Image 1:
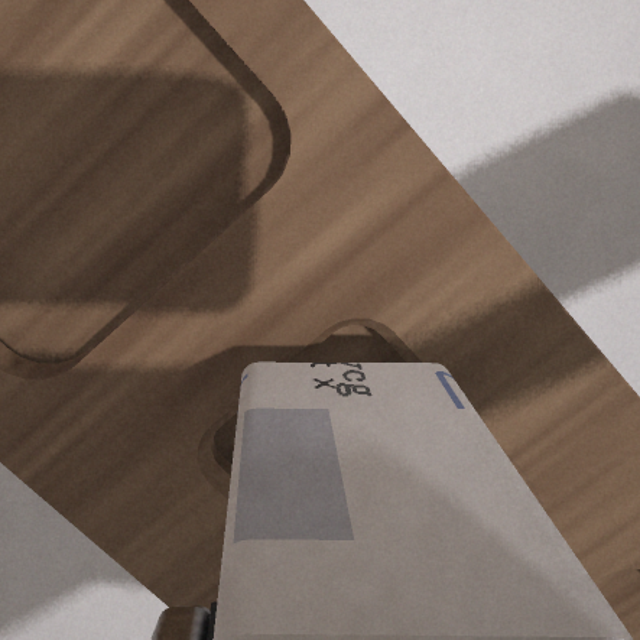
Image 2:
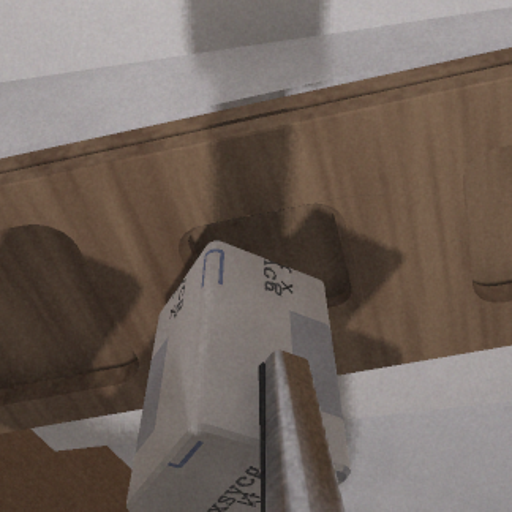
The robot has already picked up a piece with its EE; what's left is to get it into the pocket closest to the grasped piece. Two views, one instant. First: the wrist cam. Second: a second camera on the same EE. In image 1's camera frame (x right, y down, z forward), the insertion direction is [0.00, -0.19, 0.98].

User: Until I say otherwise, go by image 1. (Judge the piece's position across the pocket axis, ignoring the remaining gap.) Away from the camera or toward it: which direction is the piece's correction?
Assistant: Away from the camera.

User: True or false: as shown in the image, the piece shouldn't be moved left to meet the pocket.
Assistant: True

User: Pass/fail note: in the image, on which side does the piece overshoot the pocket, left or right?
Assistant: Left

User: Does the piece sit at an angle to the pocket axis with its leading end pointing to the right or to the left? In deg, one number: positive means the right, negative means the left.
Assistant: 0

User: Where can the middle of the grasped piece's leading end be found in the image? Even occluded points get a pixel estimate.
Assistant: (342, 451)

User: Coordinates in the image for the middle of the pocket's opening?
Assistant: (349, 460)

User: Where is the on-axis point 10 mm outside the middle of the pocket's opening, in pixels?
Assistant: (361, 513)

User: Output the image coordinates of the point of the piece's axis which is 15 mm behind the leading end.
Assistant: (362, 548)

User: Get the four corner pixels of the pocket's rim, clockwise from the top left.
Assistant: (196, 454), (361, 317), (501, 466), (337, 586)

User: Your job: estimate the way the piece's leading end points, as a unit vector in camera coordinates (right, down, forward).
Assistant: [0.01, -0.19, 0.98]

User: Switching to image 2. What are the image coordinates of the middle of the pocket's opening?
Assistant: (273, 274)

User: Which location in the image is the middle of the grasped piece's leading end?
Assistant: (240, 298)

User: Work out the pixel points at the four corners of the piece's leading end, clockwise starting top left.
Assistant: (213, 238), (323, 281), (263, 351), (160, 315)

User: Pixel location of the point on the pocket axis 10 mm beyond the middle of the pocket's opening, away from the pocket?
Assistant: (275, 314)

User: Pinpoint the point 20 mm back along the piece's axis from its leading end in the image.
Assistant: (238, 395)

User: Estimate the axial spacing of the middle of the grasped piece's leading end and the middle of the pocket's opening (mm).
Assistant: 7.1 mm

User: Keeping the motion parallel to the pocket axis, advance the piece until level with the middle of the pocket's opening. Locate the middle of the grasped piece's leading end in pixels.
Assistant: (240, 271)

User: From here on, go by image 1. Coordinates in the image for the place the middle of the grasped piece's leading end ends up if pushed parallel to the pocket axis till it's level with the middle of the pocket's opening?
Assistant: (334, 418)

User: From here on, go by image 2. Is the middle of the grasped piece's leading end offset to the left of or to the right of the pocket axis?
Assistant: left
